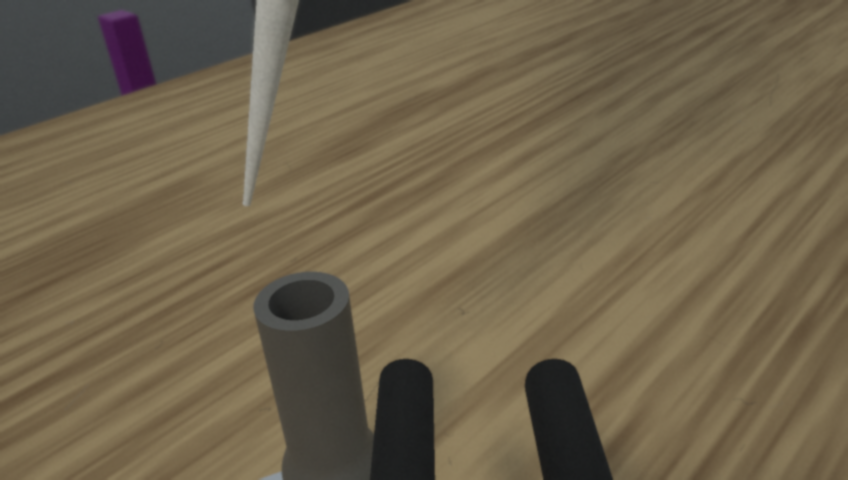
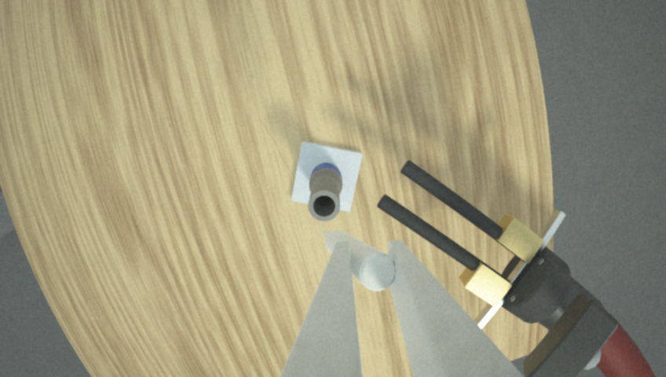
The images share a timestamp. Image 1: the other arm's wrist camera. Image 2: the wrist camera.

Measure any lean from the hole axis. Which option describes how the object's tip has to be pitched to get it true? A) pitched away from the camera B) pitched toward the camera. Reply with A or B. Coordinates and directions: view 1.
B
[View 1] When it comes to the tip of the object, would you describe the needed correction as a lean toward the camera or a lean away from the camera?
Toward
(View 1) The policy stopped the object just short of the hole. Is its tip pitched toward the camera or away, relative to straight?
Its tip is pitched away from the camera.
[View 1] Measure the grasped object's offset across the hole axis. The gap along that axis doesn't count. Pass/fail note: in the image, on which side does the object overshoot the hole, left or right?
Left
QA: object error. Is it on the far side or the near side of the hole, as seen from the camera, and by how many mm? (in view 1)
Near side, 2 mm
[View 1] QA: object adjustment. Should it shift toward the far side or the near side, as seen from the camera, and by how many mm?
Far side, 2 mm
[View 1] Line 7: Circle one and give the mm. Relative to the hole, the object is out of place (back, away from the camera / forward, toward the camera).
Forward, toward the camera, 2 mm
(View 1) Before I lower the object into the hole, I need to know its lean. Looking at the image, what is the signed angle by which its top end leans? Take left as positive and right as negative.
-17.5°
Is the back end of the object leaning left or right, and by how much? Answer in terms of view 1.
Right, 17.5°
